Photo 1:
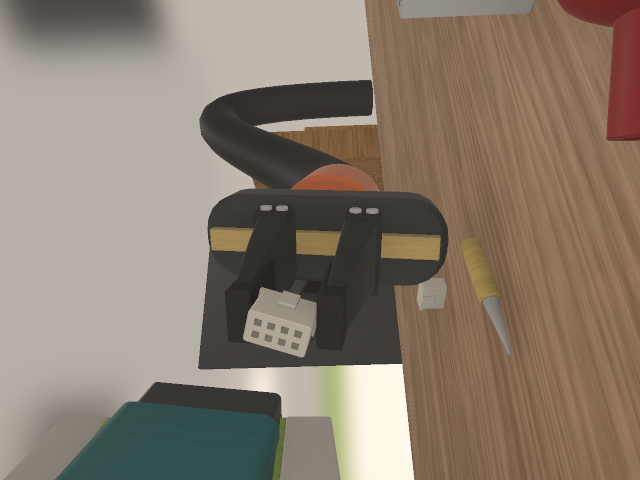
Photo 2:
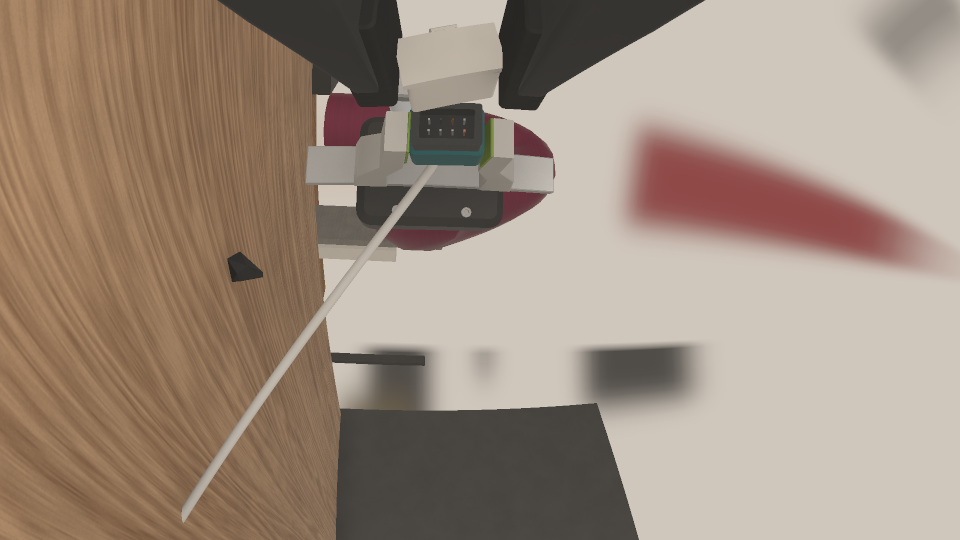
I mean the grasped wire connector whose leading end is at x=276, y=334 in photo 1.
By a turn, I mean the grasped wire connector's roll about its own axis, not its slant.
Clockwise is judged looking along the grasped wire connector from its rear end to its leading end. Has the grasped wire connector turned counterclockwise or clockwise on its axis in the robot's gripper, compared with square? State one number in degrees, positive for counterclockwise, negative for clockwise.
14
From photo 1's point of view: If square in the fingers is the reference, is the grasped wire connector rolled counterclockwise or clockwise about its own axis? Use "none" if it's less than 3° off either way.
clockwise
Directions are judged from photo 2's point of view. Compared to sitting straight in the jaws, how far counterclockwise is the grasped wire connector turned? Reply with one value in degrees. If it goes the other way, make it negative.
14
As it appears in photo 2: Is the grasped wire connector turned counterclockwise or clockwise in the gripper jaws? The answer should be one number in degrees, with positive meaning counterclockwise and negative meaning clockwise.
14
